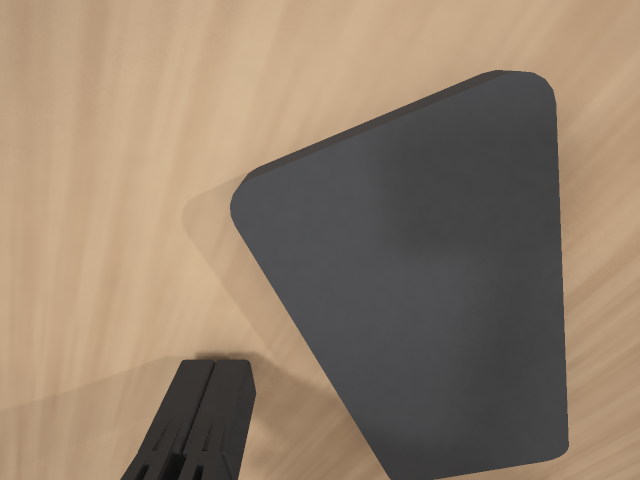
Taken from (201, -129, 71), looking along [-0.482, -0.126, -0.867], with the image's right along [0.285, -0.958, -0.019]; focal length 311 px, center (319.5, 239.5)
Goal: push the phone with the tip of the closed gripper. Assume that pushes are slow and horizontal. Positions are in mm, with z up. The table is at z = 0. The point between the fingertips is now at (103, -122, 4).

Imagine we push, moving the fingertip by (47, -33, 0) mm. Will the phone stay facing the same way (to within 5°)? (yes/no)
no
